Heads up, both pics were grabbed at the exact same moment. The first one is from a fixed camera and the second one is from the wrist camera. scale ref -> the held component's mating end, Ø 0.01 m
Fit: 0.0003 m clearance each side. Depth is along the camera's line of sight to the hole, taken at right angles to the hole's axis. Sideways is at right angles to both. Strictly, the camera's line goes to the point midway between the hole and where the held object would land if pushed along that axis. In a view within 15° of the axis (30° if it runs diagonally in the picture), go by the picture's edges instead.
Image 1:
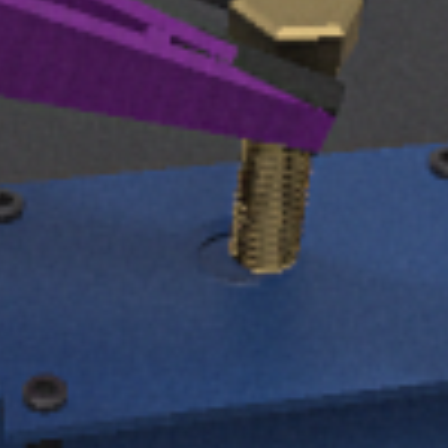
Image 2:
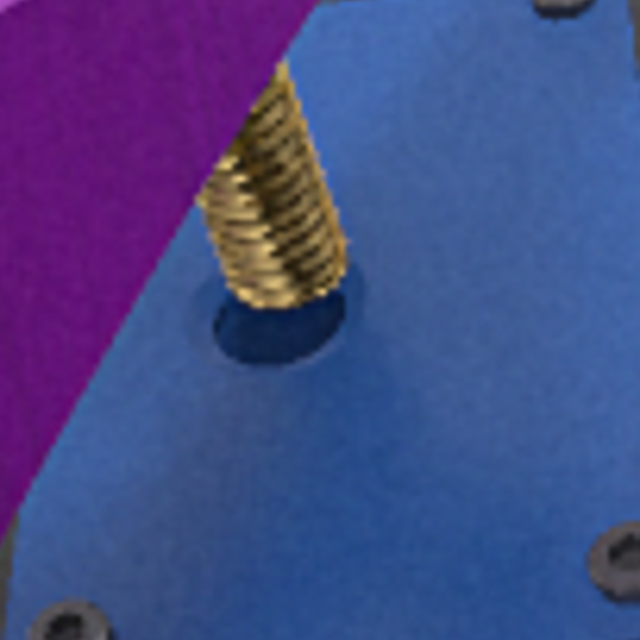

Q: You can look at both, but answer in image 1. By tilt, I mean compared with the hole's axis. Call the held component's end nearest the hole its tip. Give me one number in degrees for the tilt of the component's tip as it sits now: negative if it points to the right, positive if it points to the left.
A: +2.4°
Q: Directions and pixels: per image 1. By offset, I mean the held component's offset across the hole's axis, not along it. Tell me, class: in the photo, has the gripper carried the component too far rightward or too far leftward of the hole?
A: It has carried it too far rightward.
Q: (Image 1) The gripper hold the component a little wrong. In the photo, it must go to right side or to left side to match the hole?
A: Left side
